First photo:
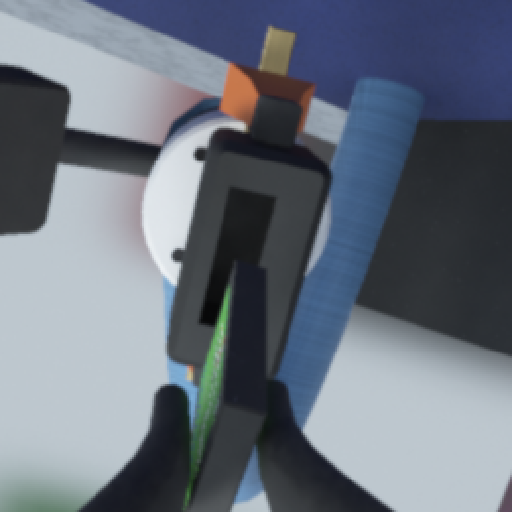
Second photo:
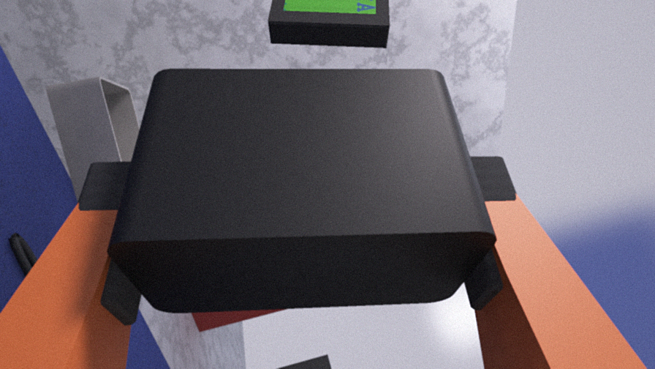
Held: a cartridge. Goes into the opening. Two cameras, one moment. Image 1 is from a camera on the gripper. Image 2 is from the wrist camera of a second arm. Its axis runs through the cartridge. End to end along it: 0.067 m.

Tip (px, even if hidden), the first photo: [231, 325]
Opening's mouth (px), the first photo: [236, 262]
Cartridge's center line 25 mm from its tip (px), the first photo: [227, 373]
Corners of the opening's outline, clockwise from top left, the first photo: [230, 186], [276, 197], [241, 332], [198, 323]
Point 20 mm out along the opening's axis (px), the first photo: [239, 282]
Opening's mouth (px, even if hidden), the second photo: [295, 106]
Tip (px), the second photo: [328, 36]
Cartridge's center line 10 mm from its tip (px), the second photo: [330, 12]
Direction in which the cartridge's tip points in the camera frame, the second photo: [-0.05, 0.84, -0.55]
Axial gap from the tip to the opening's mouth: 26.0 mm
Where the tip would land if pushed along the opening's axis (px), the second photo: [335, 106]
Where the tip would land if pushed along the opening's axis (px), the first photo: [228, 295]

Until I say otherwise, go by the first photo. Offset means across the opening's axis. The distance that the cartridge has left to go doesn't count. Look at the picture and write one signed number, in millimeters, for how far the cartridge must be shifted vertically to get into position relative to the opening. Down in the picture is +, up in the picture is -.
-8.7 mm

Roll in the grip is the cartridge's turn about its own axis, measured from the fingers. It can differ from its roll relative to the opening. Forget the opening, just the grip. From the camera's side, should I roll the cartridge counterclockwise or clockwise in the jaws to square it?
counterclockwise

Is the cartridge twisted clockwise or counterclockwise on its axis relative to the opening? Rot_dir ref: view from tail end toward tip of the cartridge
Clockwise

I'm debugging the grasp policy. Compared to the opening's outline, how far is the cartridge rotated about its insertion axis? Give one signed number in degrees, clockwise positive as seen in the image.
3°

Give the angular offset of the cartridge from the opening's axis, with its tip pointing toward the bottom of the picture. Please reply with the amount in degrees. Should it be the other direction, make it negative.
-6

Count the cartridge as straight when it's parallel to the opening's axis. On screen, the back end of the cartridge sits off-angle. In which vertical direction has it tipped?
Down

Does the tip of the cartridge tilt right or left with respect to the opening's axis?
Right

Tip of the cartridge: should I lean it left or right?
Left.
